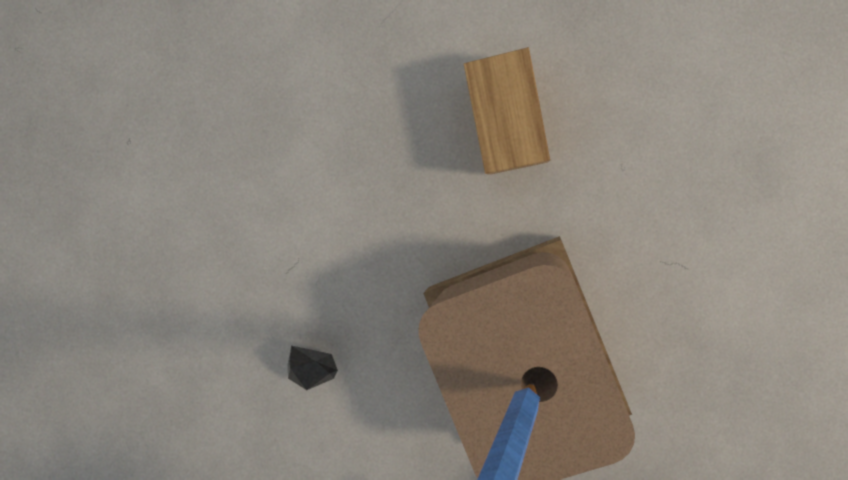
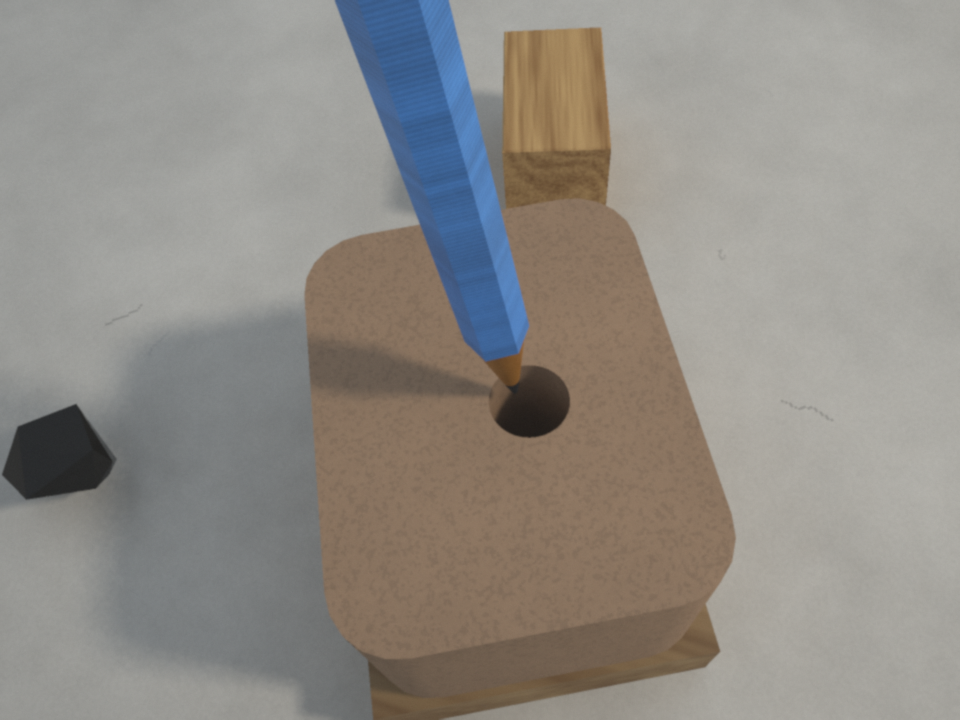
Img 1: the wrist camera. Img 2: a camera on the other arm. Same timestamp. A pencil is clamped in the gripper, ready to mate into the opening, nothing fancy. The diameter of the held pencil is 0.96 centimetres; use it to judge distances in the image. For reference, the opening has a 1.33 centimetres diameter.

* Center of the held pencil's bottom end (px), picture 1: (532, 384)
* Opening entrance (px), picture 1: (539, 384)
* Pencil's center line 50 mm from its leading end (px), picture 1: (511, 443)
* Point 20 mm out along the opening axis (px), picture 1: (539, 404)
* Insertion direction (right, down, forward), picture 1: [0.18, -0.10, 0.98]
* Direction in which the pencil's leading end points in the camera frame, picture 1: [0.29, -0.10, 0.95]
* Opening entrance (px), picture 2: (529, 400)
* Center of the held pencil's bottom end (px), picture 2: (514, 391)
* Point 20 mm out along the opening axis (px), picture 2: (526, 335)
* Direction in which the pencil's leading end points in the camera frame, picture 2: [0.18, 0.52, 0.83]
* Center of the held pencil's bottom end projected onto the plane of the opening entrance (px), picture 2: (515, 395)
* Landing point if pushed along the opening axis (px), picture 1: (532, 382)
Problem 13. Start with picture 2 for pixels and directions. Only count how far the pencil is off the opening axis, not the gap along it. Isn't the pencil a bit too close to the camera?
No
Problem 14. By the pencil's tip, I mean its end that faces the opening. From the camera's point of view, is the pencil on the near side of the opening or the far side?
The far side.
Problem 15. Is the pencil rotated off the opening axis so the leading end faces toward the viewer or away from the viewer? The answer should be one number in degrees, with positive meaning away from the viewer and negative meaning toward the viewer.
-2
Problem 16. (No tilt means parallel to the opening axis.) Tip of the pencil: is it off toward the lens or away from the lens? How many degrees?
Toward the lens, 2°
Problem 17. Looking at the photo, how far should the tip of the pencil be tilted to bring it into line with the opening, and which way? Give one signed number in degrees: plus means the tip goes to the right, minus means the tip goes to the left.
-7°
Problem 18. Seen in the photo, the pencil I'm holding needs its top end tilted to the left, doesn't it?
No
